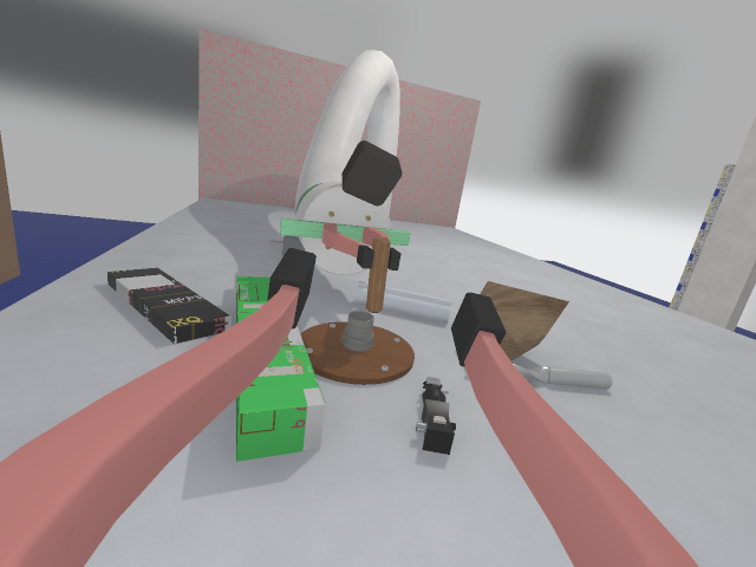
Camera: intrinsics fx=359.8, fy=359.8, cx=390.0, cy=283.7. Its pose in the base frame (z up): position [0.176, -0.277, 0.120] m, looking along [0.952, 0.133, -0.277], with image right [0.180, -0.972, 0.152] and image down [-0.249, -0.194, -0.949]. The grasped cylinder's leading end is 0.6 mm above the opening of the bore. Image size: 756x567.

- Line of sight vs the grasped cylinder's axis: 64 degrees

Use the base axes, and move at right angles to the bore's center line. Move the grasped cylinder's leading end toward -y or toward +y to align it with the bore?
+y
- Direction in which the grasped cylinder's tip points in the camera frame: [-0.12, 0.92, 0.37]

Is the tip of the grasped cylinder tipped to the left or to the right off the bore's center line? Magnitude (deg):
Right, 2 degrees

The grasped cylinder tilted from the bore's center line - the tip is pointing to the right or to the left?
Right
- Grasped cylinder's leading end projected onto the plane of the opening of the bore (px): (373, 311)

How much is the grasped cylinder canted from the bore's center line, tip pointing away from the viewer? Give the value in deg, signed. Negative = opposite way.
6

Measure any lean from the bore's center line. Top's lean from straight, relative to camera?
6° toward the camera.

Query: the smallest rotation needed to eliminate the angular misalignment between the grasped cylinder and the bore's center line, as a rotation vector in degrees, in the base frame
[1, 6, 0]
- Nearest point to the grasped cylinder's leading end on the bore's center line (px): (361, 315)
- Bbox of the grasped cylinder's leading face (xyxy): [367, 307, 380, 313]
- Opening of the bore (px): (361, 316)

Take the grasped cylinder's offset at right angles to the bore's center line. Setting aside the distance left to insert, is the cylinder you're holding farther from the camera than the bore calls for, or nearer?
Farther

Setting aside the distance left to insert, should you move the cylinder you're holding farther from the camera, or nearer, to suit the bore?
Nearer
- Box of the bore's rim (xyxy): [350, 312, 372, 320]
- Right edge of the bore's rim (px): (372, 317)
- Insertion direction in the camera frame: [-0.15, 0.95, 0.28]
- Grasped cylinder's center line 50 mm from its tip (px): (381, 244)
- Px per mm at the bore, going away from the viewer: 0.5

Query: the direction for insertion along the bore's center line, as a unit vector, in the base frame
[0.00, 0.00, -1.00]

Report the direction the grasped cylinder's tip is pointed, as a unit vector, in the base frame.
[0.10, -0.02, -0.99]
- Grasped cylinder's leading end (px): (374, 310)
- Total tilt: 6 degrees
